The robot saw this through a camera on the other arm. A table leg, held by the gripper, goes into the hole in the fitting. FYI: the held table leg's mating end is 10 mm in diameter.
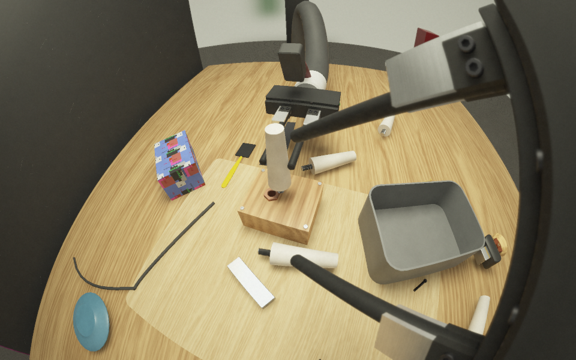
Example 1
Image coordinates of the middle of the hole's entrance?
(271, 193)
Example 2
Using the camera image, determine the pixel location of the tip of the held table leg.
(280, 190)
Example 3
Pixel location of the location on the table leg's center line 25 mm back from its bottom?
(279, 178)
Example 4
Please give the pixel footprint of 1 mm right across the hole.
0.7
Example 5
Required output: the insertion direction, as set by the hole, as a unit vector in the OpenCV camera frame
[0.04, 0.65, 0.76]
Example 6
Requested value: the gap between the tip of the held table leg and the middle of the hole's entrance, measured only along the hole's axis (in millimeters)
3.2
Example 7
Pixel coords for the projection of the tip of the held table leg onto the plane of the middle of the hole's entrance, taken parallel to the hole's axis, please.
(280, 192)
